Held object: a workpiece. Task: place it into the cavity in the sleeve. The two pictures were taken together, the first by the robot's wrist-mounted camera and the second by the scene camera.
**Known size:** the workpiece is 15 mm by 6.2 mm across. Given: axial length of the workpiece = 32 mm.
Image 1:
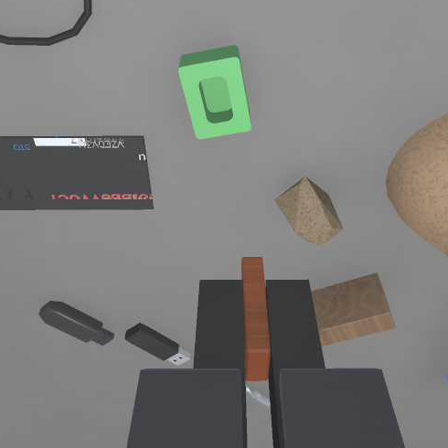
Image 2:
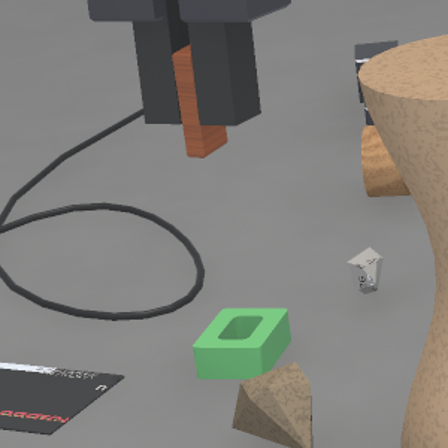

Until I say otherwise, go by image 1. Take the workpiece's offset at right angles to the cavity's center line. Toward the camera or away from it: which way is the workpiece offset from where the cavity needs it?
Away
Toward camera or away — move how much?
22.1 mm toward the camera.
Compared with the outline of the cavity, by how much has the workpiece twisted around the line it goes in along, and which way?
Clockwise, 10°.
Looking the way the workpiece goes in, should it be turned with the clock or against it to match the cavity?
Against it
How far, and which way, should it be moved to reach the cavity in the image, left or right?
10.5 mm left
